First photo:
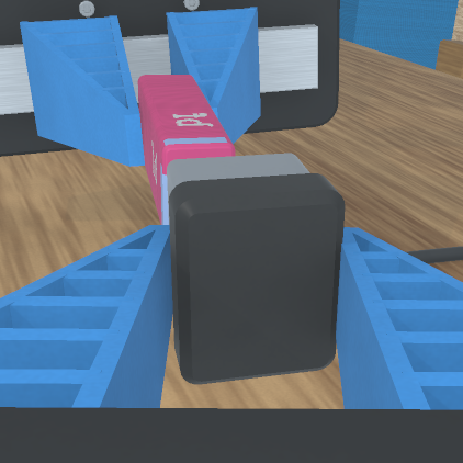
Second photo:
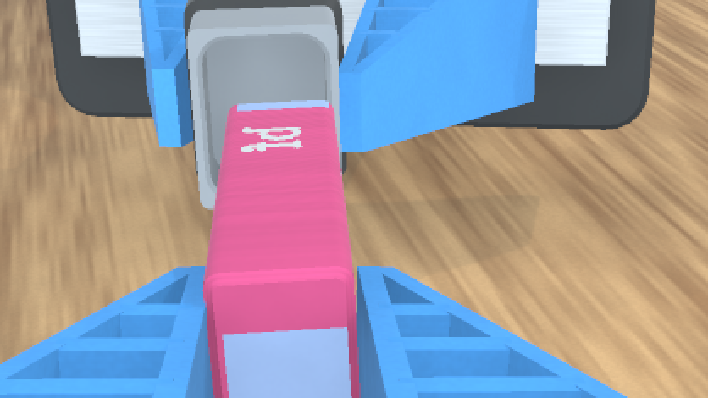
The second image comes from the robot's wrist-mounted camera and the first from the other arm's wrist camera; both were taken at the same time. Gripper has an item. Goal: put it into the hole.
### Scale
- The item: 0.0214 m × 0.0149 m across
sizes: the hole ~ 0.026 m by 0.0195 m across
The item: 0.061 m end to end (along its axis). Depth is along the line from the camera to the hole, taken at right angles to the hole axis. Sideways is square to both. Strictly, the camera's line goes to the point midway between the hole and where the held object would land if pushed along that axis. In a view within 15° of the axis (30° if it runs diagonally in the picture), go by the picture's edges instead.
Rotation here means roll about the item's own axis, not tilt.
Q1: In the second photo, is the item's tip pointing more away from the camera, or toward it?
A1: Away
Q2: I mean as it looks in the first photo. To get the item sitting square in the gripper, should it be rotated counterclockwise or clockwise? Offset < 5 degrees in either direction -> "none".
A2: none
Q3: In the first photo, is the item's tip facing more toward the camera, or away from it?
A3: Toward
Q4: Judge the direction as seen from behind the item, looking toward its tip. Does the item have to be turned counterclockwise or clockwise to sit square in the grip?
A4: Clockwise
